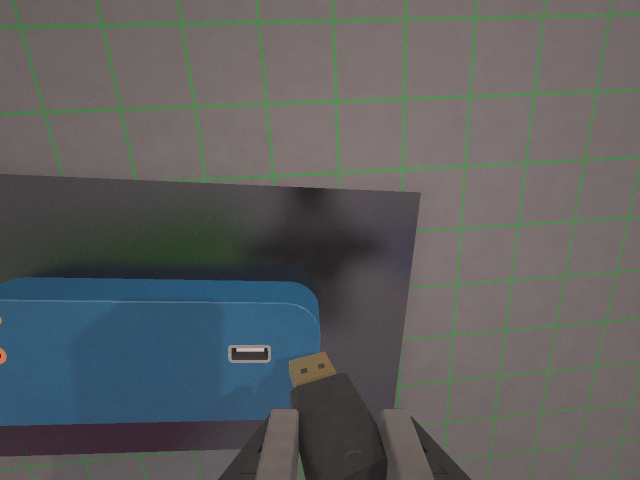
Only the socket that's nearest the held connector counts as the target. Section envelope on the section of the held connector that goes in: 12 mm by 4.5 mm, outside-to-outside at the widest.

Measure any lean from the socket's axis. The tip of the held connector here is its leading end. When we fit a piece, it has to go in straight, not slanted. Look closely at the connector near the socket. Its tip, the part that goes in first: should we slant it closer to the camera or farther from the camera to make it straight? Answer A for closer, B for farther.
A

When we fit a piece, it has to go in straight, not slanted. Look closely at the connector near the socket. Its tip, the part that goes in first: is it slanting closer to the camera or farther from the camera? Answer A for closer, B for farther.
B

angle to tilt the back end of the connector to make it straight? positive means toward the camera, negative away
-5°

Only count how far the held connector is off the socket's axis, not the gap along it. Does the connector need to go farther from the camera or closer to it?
Farther from the camera, by 6.2 mm.

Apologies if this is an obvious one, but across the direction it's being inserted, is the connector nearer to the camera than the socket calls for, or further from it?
nearer

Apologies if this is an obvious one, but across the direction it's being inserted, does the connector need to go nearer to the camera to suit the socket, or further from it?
further

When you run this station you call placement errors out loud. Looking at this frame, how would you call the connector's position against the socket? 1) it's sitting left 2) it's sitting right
2

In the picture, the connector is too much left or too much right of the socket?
Too much right

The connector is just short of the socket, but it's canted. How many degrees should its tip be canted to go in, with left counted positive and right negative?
-16°

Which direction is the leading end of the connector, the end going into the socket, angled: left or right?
left

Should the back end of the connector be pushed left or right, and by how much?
Left, 16°
